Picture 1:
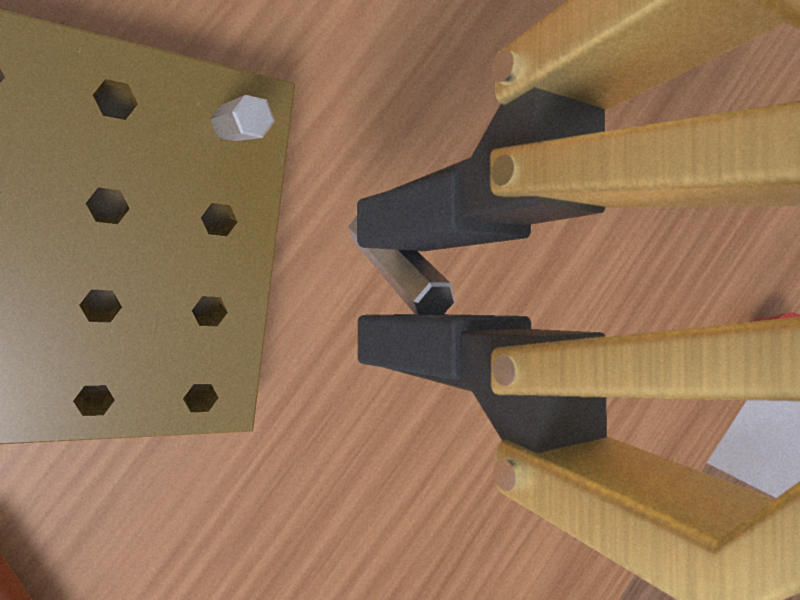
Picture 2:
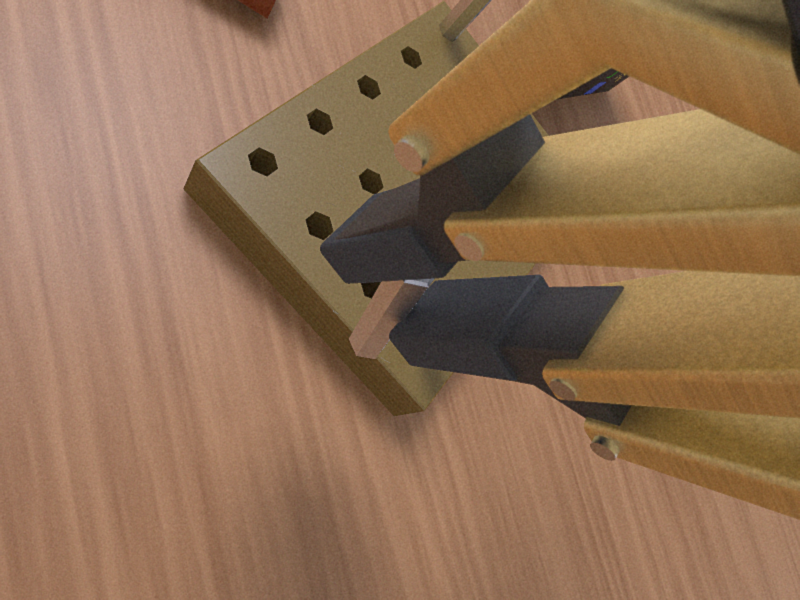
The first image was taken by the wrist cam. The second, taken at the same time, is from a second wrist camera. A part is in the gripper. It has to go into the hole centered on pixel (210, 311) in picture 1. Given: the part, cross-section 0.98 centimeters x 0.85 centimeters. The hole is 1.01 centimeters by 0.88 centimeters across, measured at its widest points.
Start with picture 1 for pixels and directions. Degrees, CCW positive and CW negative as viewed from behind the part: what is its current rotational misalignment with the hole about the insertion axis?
3.5°

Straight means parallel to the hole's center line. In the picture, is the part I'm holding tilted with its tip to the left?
No

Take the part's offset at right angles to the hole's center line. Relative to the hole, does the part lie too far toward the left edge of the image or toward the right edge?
It lies too far toward the right edge.

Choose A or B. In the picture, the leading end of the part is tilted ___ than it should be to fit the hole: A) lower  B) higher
B

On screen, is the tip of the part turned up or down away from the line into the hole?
up

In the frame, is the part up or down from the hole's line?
It's up from the line in the frame.

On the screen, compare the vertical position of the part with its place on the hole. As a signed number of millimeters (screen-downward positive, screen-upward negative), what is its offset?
-25.4 mm
